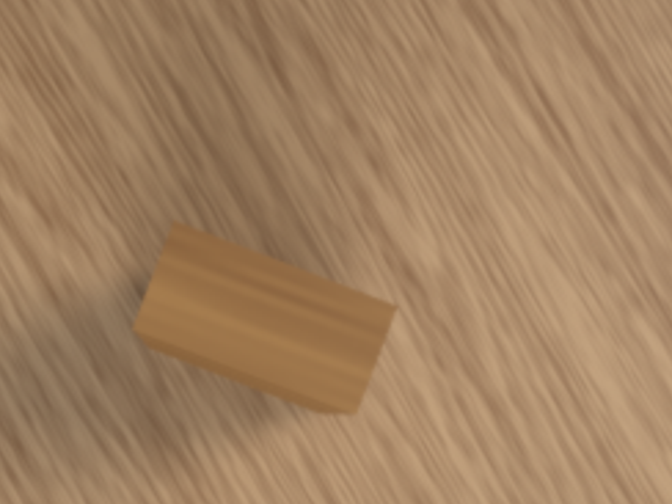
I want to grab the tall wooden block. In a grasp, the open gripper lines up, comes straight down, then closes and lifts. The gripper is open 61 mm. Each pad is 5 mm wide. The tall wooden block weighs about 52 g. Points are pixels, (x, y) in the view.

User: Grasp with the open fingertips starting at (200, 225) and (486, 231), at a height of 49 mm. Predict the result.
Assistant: The fingers miss it, and close on air.
